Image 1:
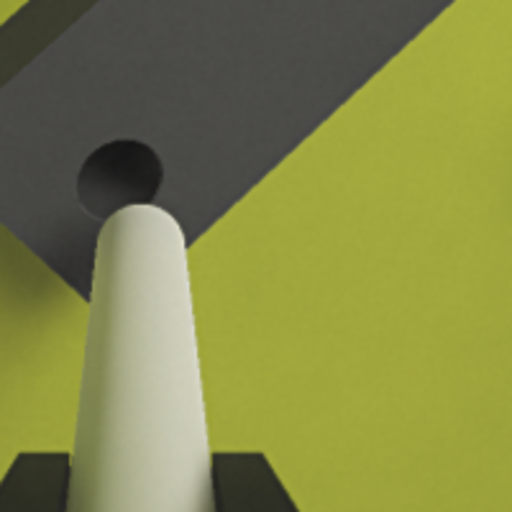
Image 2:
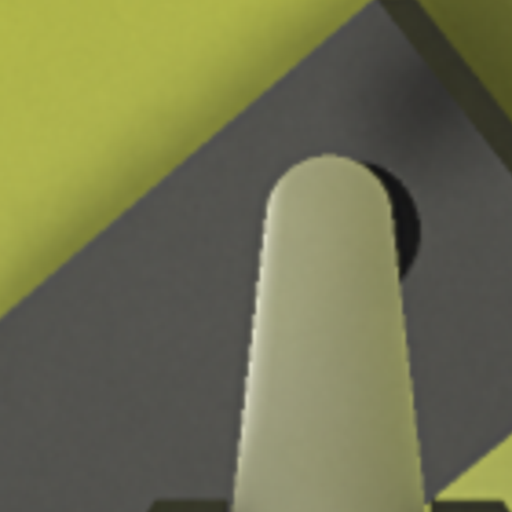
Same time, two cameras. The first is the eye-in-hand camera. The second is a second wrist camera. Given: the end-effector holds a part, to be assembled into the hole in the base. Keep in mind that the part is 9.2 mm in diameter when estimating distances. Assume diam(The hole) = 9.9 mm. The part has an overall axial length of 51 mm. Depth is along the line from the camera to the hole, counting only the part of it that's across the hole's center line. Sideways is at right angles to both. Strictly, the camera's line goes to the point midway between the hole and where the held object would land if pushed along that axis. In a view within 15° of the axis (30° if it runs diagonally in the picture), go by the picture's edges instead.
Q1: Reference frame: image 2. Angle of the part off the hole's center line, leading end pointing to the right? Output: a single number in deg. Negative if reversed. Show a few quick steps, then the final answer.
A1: Leading end at [329, 218]
30 mm back along its center line: [329, 445]
If it were straight, that would be at [172, 310]
The difference has a component of 146.8 px to the right
At about 18.09 px/mm, that's 146.8 / 18.09 = 8.1 mm
Its tail end leans asin(8.1 / 30) = 16° that way, so its leading end points to the left
So: -16
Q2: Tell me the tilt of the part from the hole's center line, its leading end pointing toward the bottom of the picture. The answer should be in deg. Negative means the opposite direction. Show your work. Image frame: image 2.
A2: Leading end at [329, 218]
30 mm back along its center line: [329, 445]
If it were straight, that would be at [172, 310]
The difference has a component of 132.2 px toward the bottom of the picture
At about 20.69 px/mm, that's 132.2 / 20.69 = 6.4 mm
Its tail end leans asin(6.4 / 30) = 12° that way, so its leading end points toward the top of the picture
So: -12
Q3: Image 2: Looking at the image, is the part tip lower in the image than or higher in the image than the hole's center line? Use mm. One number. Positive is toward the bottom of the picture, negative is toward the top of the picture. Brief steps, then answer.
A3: Leading end at [329, 218], hole at [358, 227]
Gap along the axis ≈ 9.8 mm
Pushed straight in, it lands at [363, 198]
Its miss has a component of 29.3 px toward the top of the picture
Scale that way ≈ 13.3 px/mm
Offset = 29.3 / 13.3 = 2.2 mm
So: -2.2
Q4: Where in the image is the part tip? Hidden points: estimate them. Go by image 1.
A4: [140, 248]
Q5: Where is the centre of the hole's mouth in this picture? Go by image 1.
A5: [119, 181]
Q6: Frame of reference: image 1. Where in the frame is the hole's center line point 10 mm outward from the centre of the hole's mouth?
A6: [144, 229]
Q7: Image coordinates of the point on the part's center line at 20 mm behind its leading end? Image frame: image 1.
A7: [140, 339]
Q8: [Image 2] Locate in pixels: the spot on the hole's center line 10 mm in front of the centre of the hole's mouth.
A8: [323, 250]
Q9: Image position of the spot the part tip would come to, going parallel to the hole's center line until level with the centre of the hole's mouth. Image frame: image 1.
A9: [116, 199]
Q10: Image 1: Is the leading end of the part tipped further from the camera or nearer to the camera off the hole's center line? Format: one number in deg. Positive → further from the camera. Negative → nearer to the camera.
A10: +18
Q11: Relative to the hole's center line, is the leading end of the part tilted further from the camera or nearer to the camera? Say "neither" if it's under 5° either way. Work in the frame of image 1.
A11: Further
